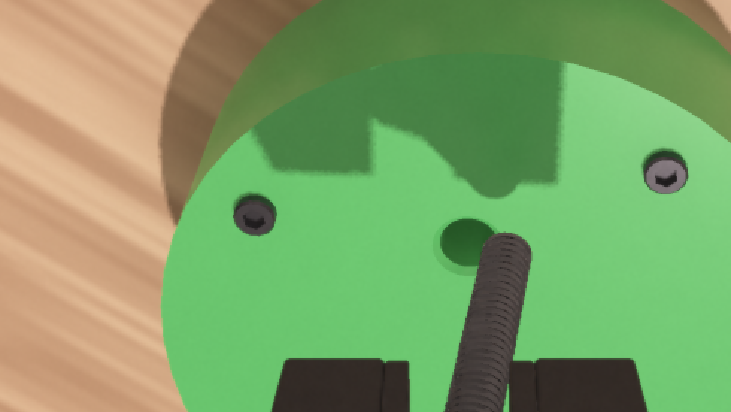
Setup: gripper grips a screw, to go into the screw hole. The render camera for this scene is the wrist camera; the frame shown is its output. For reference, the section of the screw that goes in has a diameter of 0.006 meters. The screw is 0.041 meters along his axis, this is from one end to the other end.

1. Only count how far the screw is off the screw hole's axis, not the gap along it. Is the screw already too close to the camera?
Yes

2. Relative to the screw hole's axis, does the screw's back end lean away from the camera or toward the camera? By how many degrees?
away, 1 degree

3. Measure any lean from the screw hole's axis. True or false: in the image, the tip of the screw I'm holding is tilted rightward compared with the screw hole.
True

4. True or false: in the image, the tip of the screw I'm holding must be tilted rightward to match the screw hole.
False
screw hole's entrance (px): [468, 246]
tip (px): [507, 252]
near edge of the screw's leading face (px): [509, 231]
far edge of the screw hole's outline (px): [466, 270]
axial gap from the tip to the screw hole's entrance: 10.7 mm
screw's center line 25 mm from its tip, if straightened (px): [498, 390]
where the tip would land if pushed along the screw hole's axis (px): [510, 202]
